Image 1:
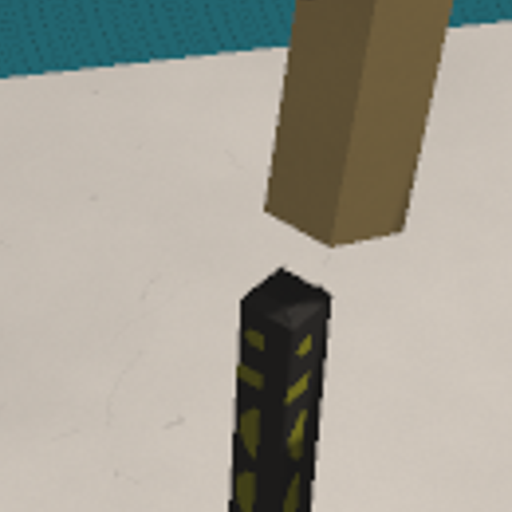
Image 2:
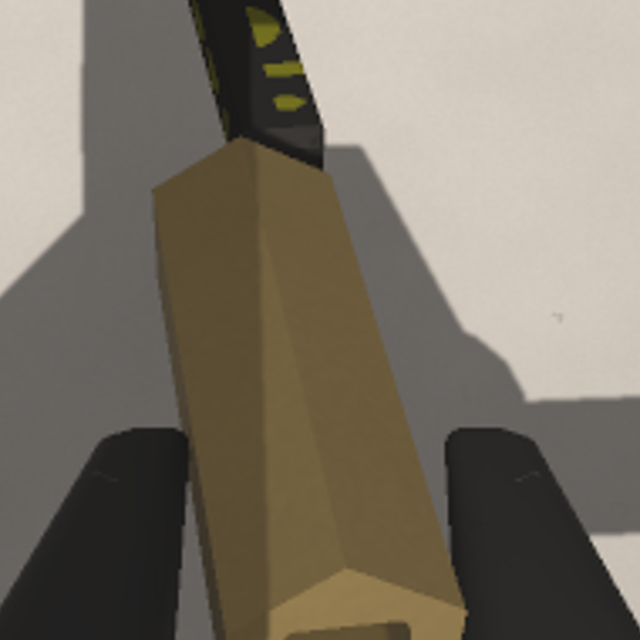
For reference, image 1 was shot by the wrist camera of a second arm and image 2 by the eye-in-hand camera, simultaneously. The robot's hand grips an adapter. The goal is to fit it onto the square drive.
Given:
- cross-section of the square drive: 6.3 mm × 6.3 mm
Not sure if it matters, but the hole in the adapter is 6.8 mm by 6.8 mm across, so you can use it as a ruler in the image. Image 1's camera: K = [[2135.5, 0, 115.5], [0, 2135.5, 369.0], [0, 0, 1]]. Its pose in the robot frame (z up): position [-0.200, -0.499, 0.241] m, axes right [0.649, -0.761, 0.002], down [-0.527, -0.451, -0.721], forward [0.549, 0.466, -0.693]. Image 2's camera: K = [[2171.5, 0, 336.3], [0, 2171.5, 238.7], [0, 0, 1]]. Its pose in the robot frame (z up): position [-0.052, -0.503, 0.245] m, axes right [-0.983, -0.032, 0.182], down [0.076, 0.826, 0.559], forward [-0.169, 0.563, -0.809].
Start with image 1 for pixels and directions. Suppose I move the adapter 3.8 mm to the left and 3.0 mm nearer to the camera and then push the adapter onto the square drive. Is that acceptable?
Not yet. Tilt the adapter's tail end 3.9° to the left, pivoting on its leading end. Then make that move, and slide it straight on.
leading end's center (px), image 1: (336, 198)
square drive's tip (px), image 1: (287, 288)
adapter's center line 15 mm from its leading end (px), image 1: (360, 65)
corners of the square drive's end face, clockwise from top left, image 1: (248, 290), (281, 262), (326, 286), (292, 315)
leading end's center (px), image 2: (242, 224)
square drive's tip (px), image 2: (285, 171)
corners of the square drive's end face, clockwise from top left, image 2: (251, 144), (320, 140), (318, 198), (250, 203)
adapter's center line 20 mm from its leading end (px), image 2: (279, 383)
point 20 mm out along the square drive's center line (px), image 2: (333, 329)
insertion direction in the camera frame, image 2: [-0.18, -0.56, 0.81]
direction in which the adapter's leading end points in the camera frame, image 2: [-0.15, -0.51, 0.85]
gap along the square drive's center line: 8.8 mm
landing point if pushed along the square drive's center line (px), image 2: (225, 159)
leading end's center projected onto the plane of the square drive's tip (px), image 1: (329, 271)
